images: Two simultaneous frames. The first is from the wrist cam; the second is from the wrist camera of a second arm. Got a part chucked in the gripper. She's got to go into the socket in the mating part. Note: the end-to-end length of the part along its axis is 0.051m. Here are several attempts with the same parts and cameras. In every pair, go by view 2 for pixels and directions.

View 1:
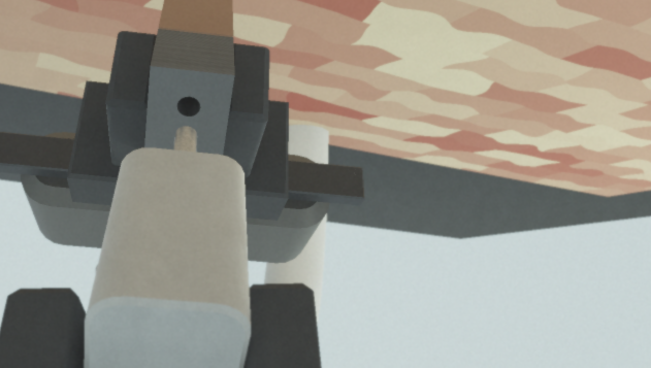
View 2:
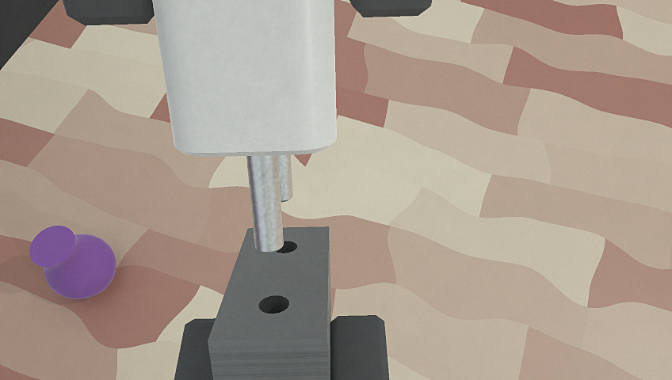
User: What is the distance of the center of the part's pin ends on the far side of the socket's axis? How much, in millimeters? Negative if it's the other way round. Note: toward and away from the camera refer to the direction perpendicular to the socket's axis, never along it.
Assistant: 0
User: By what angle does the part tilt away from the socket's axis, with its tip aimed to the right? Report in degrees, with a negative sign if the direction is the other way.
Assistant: 0.1
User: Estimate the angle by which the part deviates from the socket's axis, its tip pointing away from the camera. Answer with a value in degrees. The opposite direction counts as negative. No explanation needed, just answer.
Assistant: 0.0
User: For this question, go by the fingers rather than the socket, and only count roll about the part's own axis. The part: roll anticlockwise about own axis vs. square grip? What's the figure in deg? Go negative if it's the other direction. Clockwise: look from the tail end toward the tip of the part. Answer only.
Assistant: -8.0
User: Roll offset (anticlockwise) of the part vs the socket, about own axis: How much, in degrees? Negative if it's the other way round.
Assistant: 0.0
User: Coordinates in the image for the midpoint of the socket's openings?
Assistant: [279, 272]
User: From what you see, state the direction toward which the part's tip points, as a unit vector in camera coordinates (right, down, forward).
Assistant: [0.02, 0.93, 0.38]

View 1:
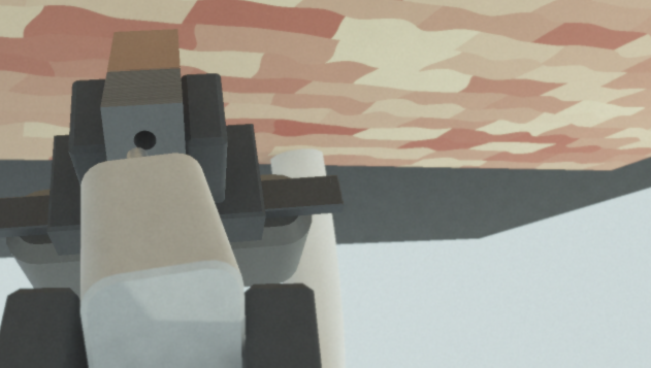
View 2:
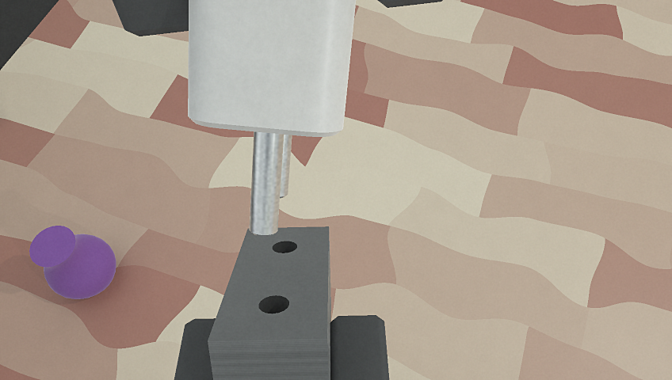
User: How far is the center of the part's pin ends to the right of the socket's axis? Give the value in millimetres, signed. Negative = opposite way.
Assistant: -1
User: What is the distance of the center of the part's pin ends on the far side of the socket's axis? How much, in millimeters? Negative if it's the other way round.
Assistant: 2
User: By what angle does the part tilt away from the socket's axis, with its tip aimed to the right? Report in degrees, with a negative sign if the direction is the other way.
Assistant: -7.3
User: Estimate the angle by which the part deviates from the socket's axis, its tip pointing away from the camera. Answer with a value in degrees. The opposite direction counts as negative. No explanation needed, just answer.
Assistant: -4.1
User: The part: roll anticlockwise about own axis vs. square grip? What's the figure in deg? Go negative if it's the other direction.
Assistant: 0.9
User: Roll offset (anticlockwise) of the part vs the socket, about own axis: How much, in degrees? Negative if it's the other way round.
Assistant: 0.0
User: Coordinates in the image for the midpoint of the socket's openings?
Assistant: [279, 272]
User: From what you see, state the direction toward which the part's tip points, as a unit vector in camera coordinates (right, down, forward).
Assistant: [-0.09, 0.95, 0.29]

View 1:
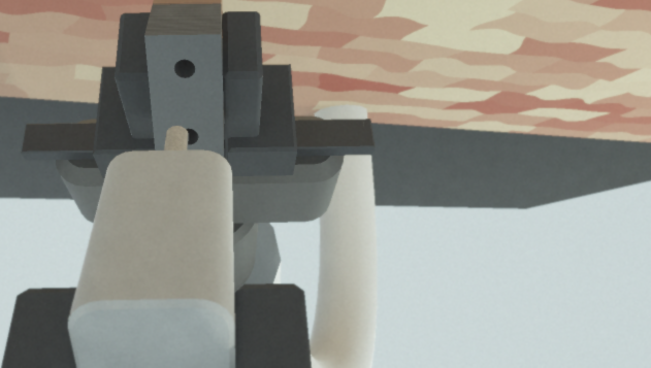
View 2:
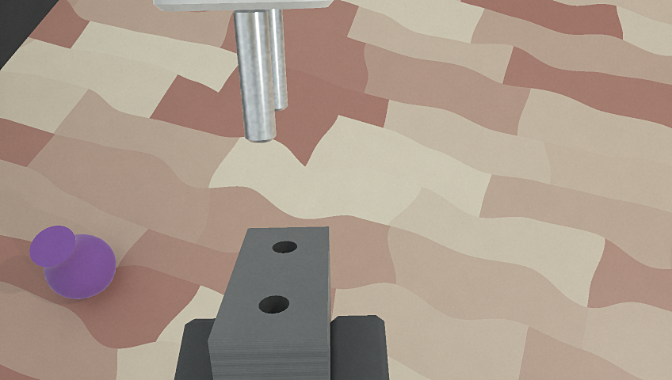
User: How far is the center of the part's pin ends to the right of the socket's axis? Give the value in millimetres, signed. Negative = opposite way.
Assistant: 0
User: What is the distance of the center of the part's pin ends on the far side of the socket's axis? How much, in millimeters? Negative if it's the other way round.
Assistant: 0
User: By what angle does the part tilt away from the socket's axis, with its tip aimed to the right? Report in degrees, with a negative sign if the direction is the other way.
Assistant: 0.0
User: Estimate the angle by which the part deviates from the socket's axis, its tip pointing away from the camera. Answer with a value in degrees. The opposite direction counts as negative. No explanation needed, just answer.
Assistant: 0.0
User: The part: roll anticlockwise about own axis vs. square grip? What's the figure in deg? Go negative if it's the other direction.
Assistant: 0.0
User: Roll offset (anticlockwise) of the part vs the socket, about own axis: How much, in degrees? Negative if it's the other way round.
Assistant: 0.0
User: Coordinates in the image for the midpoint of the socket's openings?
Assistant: [279, 272]
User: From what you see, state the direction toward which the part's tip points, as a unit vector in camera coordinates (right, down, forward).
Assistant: [0.02, 0.93, 0.38]

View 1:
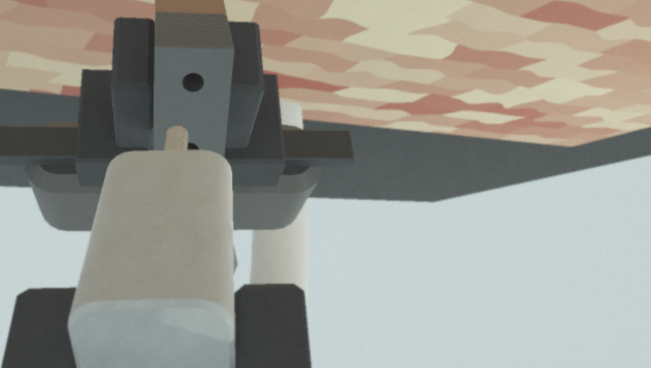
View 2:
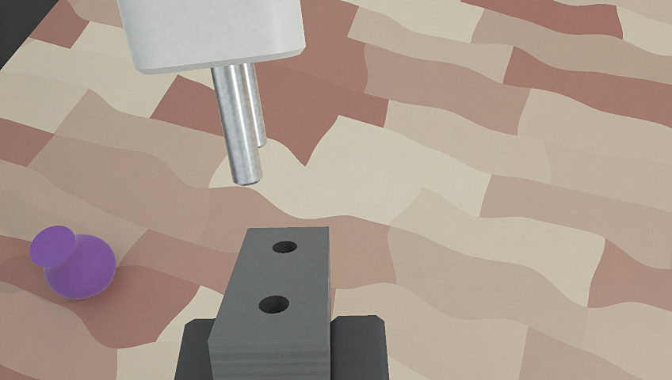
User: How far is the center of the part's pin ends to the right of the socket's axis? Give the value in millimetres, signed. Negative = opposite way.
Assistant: -3
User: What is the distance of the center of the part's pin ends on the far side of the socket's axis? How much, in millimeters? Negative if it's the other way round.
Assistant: 1
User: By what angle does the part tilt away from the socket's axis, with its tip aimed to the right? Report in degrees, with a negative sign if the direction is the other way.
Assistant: 4.9
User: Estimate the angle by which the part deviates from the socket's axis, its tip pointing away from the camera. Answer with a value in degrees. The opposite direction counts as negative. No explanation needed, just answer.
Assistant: -1.7
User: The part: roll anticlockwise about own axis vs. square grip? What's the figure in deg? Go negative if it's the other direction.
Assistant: 0.0
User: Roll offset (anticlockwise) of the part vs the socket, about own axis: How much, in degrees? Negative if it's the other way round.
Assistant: 5.3
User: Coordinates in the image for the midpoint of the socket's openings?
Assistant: [279, 272]
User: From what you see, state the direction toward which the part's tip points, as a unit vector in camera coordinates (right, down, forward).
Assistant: [0.11, 0.93, 0.36]

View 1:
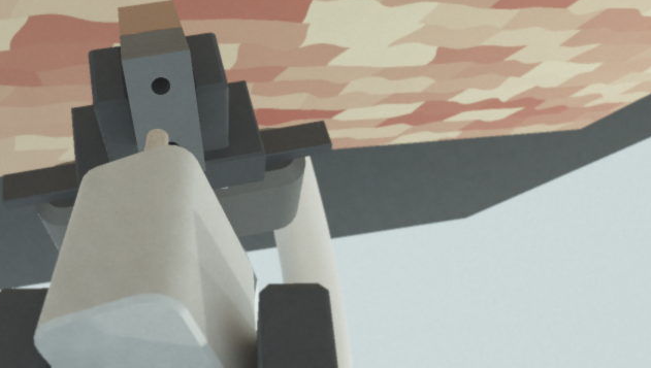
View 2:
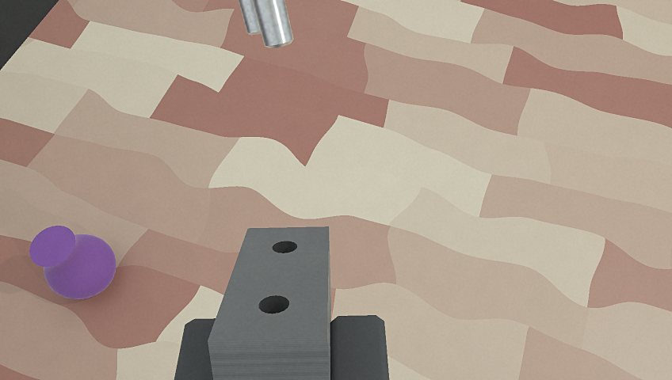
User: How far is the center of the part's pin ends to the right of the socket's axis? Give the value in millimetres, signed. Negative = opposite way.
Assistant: 1
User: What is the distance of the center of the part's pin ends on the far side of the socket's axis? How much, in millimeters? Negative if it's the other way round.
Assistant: 7
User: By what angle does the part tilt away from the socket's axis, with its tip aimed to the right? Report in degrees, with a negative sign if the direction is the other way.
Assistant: 10.6
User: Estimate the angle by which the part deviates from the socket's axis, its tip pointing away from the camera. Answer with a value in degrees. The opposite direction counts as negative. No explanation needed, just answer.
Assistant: 3.1
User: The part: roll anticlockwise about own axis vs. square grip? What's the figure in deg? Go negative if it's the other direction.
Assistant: 20.6
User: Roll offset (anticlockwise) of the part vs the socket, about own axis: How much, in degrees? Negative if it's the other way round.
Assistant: 16.3
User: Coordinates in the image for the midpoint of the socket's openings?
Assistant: [279, 272]
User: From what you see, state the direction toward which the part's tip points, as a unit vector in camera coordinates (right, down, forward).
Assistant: [0.19, 0.88, 0.44]
